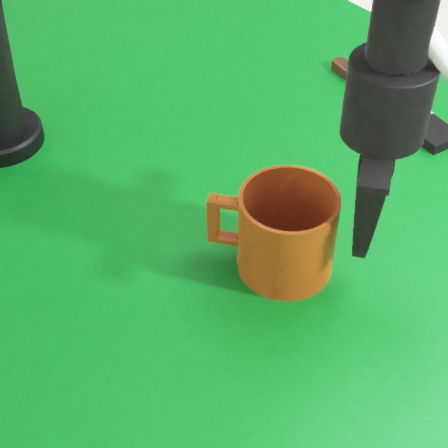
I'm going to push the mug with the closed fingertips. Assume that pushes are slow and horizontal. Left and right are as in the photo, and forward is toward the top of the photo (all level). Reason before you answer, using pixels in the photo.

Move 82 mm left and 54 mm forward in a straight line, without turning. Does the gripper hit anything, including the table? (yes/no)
Path of the gripper's tip: (358, 254) to (261, 212)
Height above the table: 30 mm to 30 mm
After 13 mm, a finger hits the mug at (341, 205).
Answer: yes
